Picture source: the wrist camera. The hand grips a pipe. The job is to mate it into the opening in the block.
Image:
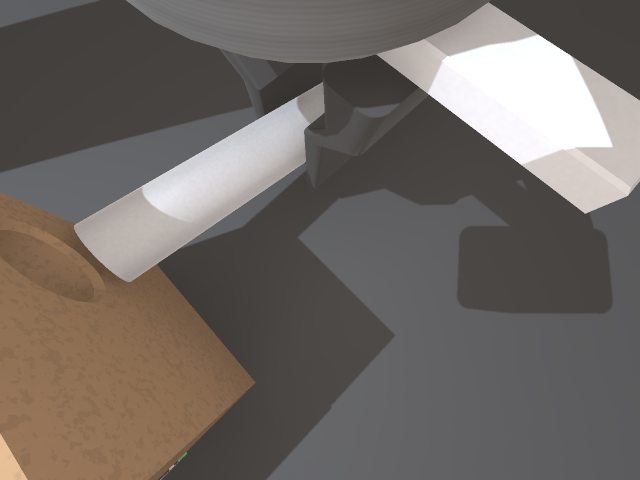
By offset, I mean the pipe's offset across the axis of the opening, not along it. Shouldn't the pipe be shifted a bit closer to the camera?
Yes
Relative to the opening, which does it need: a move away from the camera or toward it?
toward
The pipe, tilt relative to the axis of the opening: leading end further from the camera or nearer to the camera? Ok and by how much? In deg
Nearer, 6°
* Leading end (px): [104, 254]
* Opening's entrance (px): [54, 261]
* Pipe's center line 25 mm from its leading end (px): [203, 191]
